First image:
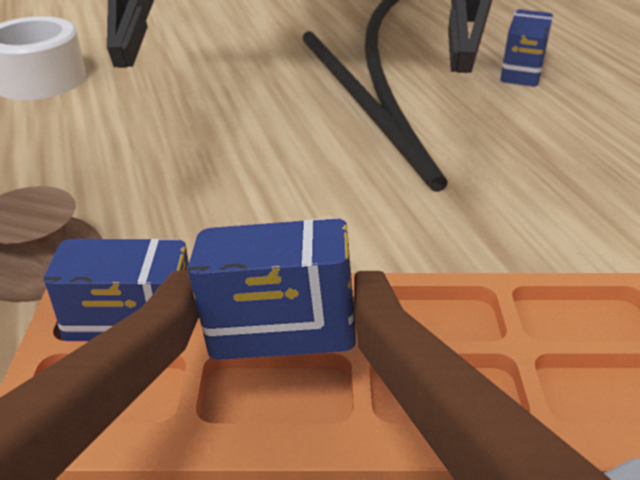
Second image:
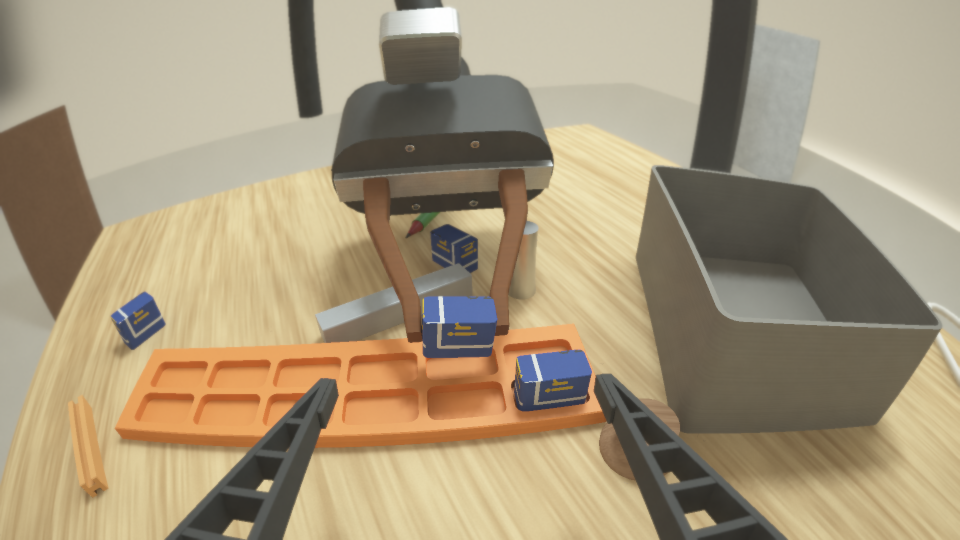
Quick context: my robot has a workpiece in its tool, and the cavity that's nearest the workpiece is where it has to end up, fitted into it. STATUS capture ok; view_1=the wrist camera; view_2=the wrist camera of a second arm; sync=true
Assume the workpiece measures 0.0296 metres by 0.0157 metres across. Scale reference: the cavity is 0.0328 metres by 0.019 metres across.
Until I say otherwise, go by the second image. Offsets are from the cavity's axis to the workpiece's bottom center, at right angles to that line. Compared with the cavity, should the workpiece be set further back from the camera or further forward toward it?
Further back

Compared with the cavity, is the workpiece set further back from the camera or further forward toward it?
Further forward

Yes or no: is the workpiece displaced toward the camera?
Yes

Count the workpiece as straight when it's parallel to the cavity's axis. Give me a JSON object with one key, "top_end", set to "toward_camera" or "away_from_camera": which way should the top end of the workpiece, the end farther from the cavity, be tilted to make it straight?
{"top_end": "away_from_camera"}

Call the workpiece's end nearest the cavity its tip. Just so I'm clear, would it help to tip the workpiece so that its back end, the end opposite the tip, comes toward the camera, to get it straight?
No

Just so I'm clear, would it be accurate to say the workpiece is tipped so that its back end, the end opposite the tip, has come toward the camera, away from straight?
Yes

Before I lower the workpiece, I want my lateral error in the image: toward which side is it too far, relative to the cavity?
The left.

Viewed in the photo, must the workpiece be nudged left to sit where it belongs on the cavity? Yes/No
No

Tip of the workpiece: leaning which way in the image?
Left

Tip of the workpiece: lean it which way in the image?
Right
